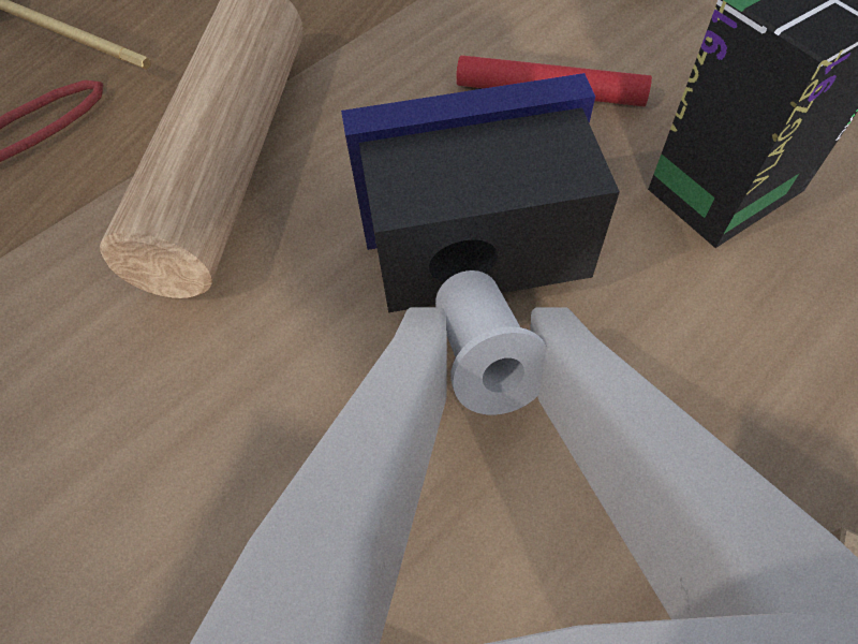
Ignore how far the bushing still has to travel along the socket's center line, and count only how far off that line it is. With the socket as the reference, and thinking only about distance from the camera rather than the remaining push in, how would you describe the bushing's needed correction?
Closer to the camera

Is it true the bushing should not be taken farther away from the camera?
Yes

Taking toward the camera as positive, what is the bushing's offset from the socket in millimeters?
-6.6 mm

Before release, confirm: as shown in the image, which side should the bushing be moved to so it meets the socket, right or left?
Right

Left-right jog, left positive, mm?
-1.2 mm

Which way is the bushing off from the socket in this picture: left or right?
left

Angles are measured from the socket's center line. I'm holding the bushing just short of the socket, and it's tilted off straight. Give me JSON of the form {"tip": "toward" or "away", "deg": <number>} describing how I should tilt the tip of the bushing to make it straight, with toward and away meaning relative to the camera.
{"tip": "toward", "deg": 24}

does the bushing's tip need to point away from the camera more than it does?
no

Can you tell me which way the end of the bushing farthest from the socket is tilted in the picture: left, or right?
Right

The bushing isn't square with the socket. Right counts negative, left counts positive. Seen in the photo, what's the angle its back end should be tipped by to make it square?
6°
